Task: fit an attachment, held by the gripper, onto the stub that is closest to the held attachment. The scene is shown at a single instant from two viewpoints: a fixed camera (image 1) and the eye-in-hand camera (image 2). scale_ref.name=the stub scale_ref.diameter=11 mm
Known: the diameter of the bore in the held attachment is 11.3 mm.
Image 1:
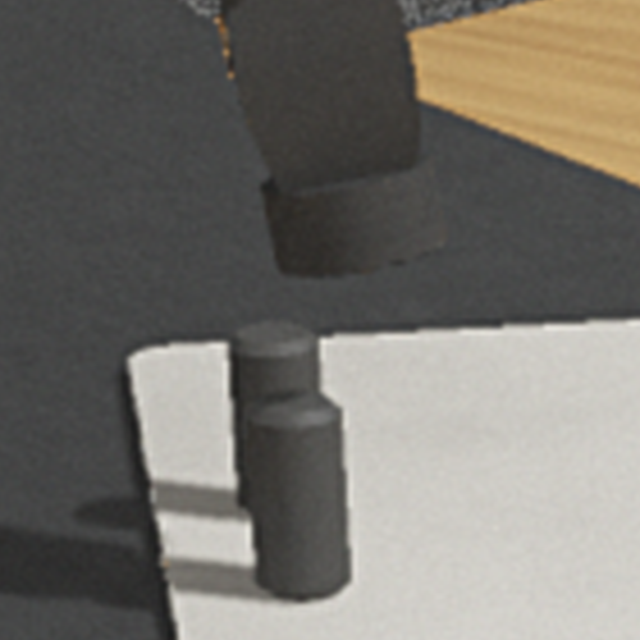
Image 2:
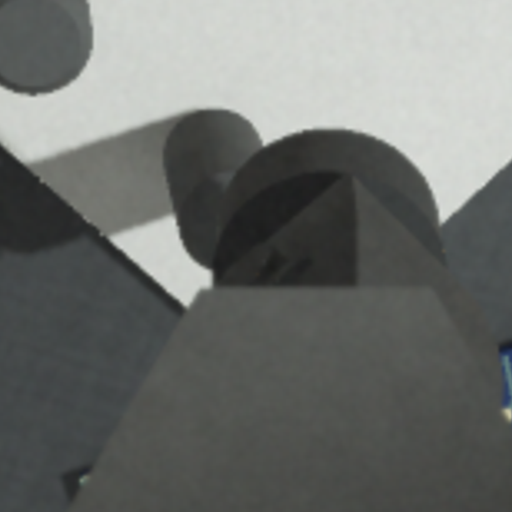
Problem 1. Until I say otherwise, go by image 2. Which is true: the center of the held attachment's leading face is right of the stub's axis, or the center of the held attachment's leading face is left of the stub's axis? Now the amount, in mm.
right, 7.9 mm
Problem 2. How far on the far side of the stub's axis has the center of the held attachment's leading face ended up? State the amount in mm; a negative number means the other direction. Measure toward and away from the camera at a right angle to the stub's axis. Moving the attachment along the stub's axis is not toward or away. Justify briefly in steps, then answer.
Image 2: leading end at x=328, y=229, stub at x=236, y=228
Image 1: leading end at x=363, y=254, stub at x=292, y=401
Let g be the gap along the axis, d the offset away from image 2's camera, and s the offset to the right in image 2
s ≈ 7.9 mm
In image 2 it looks 2.5 mm out along the axis: 0.39 g + 0.92 d - 0.06 s = 2.5
In image 1 it looks 16.0 mm out along the axis: 0.95 g - 0.28 d - 0.11 s = 16.0
Solving: g = 16.6 mm, d = -3.8 mm
Answer: -3.8
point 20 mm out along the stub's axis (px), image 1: x=282, y=228
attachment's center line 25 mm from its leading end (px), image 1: x=314, y=37
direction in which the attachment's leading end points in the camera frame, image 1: [0.22, 0.97, 0.03]
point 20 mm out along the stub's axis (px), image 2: x=263, y=315
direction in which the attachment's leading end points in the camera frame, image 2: [0.00, -0.40, 0.92]
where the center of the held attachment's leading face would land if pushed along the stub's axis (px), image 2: x=299, y=164
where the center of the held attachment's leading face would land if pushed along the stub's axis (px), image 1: x=371, y=396
